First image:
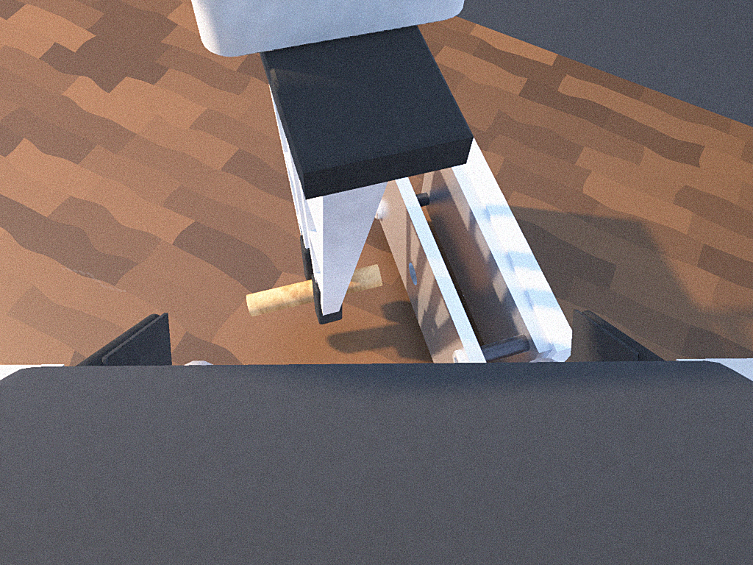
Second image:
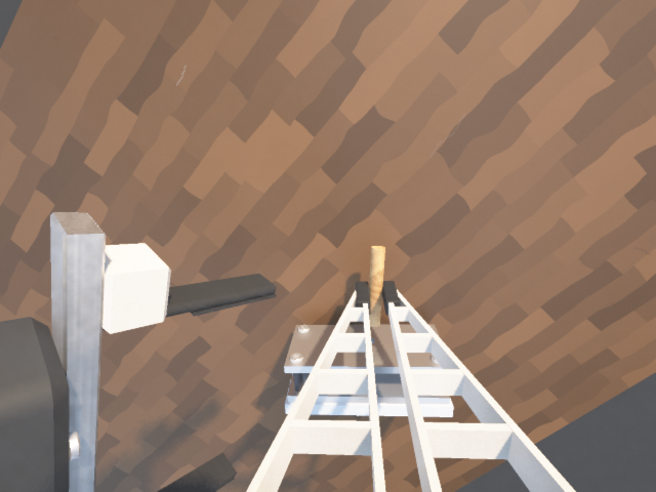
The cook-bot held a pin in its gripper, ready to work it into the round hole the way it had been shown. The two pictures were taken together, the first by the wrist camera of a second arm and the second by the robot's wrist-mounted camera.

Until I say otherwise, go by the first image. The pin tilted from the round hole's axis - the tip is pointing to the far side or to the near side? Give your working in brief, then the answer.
If it were straight, the pin would be seen about 80° from end-on
It's seen about 86° from end-on
Its back end leans 86 - 80 = 6° to the far side, so its tip points to the near side
Answer: Near side
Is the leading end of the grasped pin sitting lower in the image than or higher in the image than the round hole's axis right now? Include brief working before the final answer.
Tip at (379, 274), round hole at (412, 273)
Gap along the axis ≈ 10.3 mm
Pushed straight in, it lands at (409, 267)
Its miss has a component of 7.2 px toward the top of the picture
Scale that way ≈ 3.05 px/mm
Offset = 7.2 / 3.05 = 2.4 mm
Answer: Higher
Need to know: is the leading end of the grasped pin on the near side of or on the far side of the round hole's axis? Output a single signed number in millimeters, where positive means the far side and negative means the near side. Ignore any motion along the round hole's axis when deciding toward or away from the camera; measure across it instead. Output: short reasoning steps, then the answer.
The first image: tip at (379, 274), round hole at (412, 273)
The second image: tip at (373, 323), round hole at (367, 340)
Let g be the gap along the axis, d the offset away from the first image's camera, and s the offset downward in the first image
s ≈ -2.4 mm
In the first image it looks 10.6 mm out along the axis: 0.97 g + 0.24 d = 10.6
In the second image it looks 3.1 mm across the axis (right is positive): 0.42 d - 0.91 s = 3.1
Solving: g = 10.4 mm, d = 2.2 mm
Answer: 2.2
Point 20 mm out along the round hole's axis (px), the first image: (354, 289)
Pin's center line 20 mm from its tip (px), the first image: (320, 289)
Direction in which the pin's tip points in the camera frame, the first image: [0.97, -0.23, 0.06]
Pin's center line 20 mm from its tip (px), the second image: (375, 289)
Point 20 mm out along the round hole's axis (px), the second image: (367, 309)
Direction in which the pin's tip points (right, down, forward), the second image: [-0.03, 0.97, 0.24]
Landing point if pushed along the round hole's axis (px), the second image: (373, 340)
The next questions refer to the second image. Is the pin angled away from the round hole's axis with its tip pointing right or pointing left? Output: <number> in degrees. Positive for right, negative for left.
-4
